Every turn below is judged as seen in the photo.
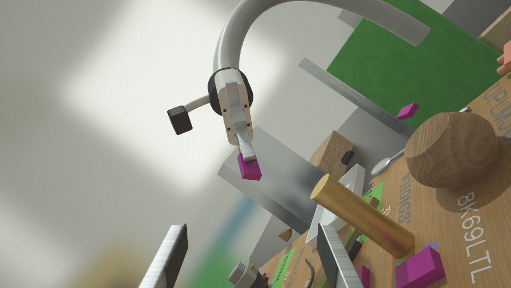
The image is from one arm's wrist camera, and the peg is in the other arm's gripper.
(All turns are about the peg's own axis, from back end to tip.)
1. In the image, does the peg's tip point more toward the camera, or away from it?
Toward
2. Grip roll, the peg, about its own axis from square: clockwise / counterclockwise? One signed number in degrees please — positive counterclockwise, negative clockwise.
-27.8
